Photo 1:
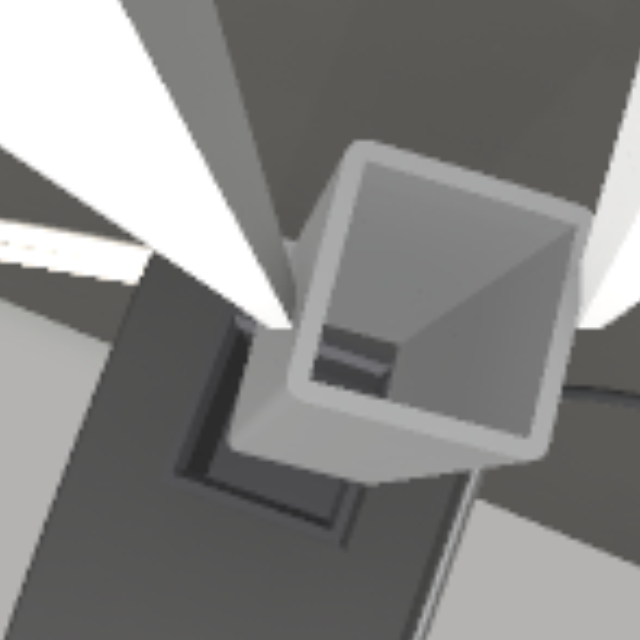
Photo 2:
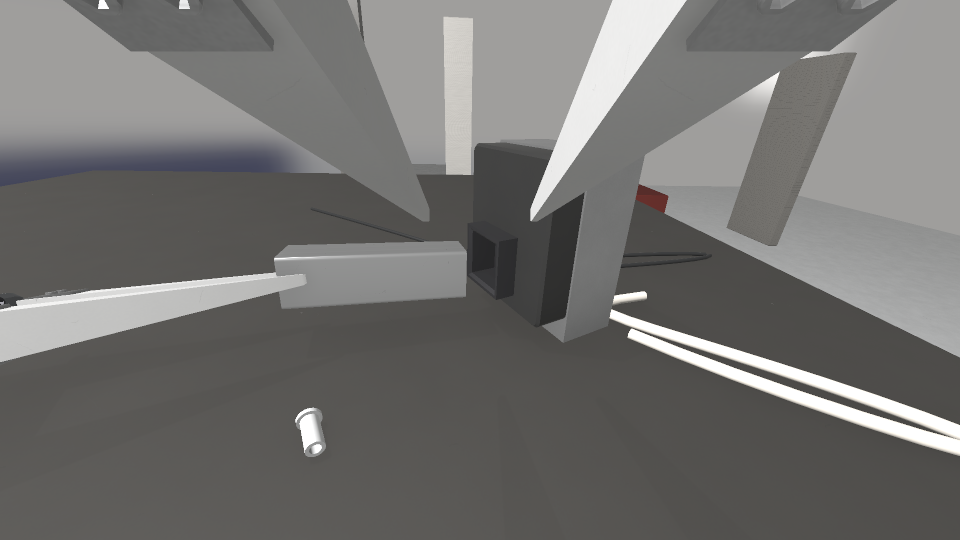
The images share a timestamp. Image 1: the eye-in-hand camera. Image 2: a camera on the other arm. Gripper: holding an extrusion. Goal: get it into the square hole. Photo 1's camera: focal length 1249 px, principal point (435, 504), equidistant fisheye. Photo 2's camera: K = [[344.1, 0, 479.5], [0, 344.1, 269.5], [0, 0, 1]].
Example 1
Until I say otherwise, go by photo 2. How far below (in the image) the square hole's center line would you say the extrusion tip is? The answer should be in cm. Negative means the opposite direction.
0.2
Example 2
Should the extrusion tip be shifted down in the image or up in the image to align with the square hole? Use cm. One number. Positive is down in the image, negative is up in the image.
-0.2
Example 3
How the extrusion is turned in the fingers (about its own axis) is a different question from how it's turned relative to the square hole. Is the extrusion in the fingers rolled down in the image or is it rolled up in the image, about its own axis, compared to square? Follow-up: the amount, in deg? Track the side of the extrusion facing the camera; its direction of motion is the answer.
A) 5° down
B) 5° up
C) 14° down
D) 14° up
C
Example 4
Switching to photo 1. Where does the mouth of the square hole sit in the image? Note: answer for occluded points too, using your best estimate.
(281, 420)
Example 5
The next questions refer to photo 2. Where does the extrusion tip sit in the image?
(461, 268)
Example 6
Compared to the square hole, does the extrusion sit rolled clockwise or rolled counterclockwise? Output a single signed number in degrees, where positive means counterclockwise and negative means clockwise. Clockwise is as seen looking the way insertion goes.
6
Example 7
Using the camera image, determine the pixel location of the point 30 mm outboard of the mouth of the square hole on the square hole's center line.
(437, 269)
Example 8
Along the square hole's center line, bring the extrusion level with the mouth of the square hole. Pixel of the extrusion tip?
(475, 265)
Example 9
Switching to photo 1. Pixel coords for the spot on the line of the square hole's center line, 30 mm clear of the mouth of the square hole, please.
(257, 385)
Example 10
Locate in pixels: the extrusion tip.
(320, 391)
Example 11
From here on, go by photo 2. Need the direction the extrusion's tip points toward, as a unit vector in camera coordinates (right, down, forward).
[0.97, -0.05, 0.25]
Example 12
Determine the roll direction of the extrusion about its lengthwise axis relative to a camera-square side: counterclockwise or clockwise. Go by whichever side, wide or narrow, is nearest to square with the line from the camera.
clockwise
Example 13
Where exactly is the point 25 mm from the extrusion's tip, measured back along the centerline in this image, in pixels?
(422, 269)
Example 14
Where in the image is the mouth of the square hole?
(481, 260)
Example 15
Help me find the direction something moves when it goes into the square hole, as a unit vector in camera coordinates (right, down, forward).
[0.87, -0.19, 0.46]
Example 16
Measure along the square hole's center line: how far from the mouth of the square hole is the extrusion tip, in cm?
1.0 cm
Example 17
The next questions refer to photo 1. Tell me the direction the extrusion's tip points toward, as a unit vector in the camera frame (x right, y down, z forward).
[-0.22, 0.01, 0.97]
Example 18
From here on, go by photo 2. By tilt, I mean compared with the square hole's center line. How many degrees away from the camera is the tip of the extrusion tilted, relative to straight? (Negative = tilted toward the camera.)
-13°
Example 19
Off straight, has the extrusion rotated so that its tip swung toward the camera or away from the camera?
Toward the camera
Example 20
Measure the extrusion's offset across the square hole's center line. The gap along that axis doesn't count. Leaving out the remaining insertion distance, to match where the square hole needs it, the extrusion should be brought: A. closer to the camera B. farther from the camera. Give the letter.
A
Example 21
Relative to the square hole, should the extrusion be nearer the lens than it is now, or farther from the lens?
Nearer
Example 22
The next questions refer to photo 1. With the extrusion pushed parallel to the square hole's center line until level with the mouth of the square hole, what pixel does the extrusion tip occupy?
(326, 402)
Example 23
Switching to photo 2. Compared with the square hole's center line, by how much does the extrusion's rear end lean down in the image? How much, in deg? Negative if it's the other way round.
-9
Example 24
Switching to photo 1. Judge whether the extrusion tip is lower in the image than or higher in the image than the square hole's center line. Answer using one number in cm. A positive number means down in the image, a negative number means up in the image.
-0.3
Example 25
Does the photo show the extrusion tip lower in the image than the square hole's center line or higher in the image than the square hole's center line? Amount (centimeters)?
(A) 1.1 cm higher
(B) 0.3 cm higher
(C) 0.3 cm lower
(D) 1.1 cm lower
B
